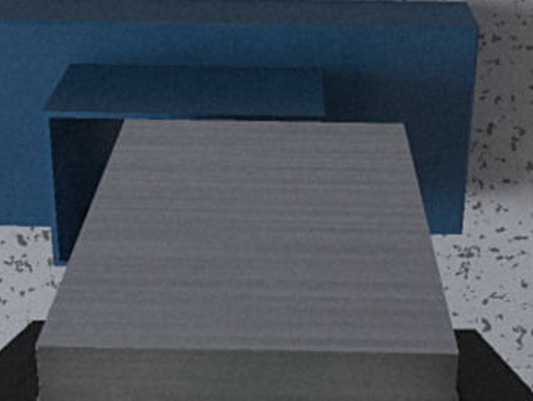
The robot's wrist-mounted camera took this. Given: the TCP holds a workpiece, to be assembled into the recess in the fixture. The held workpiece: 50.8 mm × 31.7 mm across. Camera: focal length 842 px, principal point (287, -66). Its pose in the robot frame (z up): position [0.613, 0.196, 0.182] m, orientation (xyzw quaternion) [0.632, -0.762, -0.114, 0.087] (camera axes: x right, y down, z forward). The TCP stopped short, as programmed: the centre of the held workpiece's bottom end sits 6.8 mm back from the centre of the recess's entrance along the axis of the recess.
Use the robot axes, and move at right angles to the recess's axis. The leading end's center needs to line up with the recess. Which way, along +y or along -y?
+y
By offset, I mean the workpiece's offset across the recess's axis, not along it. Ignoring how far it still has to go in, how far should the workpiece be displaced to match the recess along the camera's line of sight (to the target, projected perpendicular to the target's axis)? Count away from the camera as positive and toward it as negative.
+6.3 mm
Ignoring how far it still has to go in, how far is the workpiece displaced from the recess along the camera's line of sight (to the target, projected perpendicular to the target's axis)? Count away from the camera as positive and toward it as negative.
-6.3 mm
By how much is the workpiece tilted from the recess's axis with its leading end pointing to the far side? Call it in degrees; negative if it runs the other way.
0
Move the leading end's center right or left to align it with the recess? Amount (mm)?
Left, 15.1 mm
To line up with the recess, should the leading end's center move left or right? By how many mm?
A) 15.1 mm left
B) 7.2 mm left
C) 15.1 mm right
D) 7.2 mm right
A
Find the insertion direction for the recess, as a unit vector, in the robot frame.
[0.00, 0.00, -1.00]
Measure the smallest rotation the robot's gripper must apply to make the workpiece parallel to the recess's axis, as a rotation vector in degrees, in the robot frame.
[0, 0, 0]
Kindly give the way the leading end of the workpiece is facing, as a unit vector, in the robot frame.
[0.00, 0.00, -1.00]
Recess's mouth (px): (184, 193)
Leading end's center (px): (263, 196)
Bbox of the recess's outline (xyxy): [48, 117, 318, 266]
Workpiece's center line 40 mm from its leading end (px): (253, 360)
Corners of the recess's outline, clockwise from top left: (48, 117), (318, 122), (314, 266), (59, 261)
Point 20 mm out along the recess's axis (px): (170, 260)
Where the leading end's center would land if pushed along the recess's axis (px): (265, 176)
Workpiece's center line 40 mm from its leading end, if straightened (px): (253, 360)
